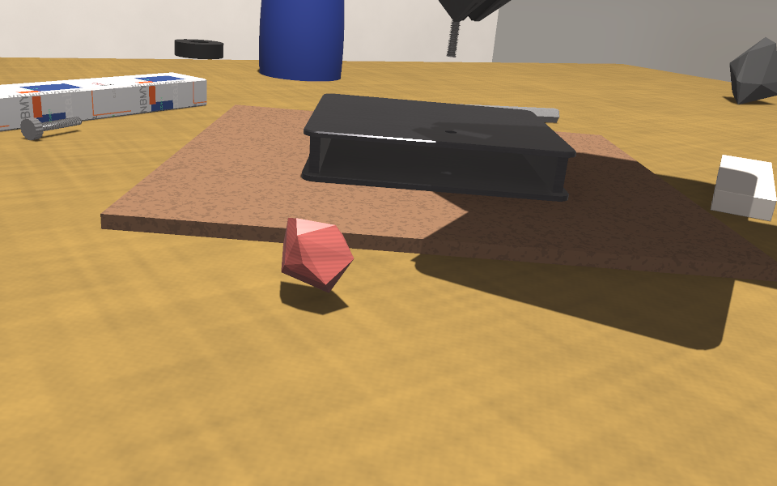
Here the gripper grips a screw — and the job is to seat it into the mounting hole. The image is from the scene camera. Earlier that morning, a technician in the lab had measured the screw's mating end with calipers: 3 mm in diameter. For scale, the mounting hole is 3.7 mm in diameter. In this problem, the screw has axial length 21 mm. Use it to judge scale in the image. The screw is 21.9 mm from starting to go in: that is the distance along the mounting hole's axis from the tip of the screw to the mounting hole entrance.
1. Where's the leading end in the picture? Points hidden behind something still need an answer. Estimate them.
[451, 56]

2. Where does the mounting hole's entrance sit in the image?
[450, 132]

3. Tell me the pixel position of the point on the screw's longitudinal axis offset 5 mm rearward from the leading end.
[453, 38]

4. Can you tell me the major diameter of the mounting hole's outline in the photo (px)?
12 px

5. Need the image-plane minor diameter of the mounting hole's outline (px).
2 px

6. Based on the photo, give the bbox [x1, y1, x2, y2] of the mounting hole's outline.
[444, 130, 457, 133]

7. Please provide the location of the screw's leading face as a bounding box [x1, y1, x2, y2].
[445, 55, 456, 57]

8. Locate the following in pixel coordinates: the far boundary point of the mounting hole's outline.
[451, 130]

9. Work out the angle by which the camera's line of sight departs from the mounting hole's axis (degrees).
79°

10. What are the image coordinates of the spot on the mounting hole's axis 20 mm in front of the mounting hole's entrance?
[458, 64]

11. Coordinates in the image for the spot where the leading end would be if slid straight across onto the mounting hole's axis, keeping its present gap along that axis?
[459, 57]

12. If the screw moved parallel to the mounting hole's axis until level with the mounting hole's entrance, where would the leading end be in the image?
[442, 131]

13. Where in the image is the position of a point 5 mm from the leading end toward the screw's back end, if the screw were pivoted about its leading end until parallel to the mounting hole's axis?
[453, 38]
